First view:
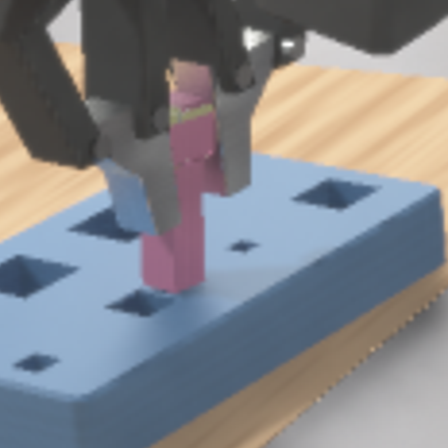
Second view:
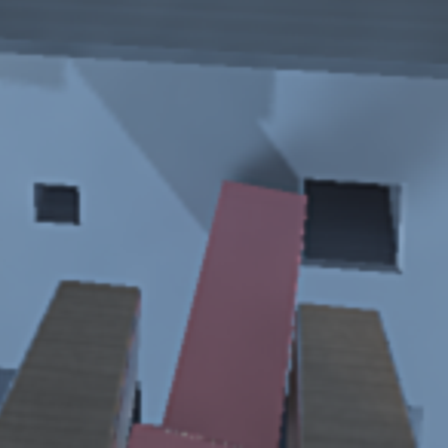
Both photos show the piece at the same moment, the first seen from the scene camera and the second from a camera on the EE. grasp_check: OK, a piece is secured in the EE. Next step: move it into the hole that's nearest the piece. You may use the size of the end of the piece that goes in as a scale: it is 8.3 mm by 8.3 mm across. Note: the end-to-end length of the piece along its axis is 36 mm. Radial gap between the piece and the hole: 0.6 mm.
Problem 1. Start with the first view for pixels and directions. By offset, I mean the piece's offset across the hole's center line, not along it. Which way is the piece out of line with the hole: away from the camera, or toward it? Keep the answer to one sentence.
It is out of line away from the camera.

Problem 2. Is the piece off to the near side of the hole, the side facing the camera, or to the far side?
far

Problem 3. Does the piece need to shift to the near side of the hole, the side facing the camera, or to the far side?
near

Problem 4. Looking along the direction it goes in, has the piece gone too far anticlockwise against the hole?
No

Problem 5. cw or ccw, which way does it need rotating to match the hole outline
ccw

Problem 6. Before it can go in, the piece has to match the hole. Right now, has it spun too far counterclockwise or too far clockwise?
clockwise

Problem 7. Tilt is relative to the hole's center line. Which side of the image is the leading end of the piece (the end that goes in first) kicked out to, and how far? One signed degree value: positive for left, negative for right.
4°

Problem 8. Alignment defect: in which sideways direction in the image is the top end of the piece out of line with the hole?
Right

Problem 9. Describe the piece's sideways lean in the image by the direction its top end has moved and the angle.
Right, 4°

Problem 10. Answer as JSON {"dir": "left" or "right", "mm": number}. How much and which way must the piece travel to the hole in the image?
{"dir": "left", "mm": 5.9}

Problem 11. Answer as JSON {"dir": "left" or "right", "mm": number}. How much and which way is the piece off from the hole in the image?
{"dir": "right", "mm": 5.9}

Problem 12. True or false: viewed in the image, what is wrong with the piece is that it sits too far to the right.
True

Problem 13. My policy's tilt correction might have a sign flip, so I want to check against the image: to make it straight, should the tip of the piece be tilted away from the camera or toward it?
The tip should be tilted away from the camera.

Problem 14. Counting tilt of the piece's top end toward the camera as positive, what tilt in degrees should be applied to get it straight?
3°

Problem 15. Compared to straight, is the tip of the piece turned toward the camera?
Yes
